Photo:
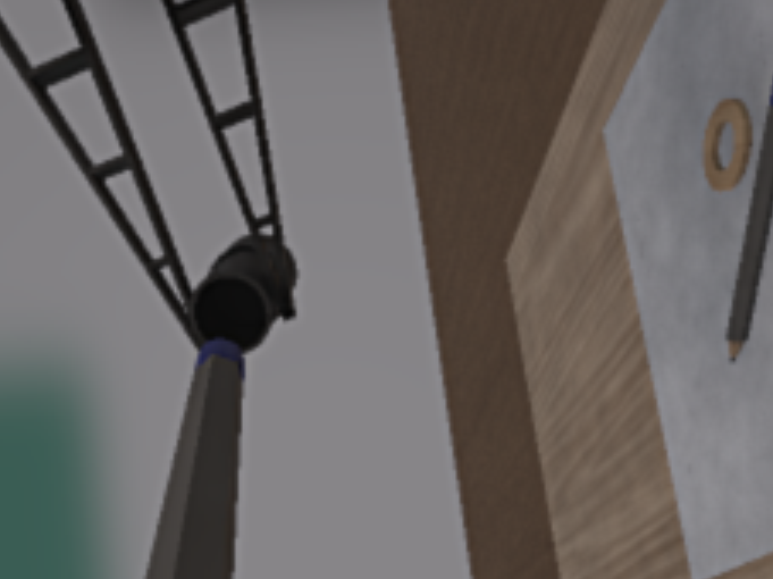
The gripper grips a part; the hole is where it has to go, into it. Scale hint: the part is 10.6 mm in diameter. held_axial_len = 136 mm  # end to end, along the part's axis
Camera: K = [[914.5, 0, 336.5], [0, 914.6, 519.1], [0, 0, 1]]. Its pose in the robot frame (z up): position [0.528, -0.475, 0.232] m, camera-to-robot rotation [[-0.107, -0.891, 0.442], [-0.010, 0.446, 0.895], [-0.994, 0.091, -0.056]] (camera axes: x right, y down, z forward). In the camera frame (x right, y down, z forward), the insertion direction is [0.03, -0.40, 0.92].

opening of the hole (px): (230, 314)
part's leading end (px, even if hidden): (221, 361)
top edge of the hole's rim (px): (228, 277)
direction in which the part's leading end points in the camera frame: [-0.08, -0.41, 0.91]
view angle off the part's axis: 15 deg
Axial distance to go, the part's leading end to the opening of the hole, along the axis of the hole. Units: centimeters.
Can't tell exactly from nearly end-on: roughly 1.00 to 3.30 cm. A side view would help.
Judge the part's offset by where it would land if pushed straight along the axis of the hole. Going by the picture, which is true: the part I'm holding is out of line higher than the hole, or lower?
lower
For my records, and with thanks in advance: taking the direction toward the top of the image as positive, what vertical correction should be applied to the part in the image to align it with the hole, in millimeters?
+6.1 mm
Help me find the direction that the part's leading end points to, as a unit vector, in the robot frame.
[0.78, 0.63, -0.01]
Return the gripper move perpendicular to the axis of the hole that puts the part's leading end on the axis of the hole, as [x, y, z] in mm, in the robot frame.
[4.0, -4.7, 0.3]
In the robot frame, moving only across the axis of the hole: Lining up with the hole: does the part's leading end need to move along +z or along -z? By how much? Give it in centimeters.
+z, 0.03 cm
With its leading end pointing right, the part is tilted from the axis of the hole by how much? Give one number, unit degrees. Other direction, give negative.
-6
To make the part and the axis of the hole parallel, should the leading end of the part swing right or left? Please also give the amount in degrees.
right, 6 deg
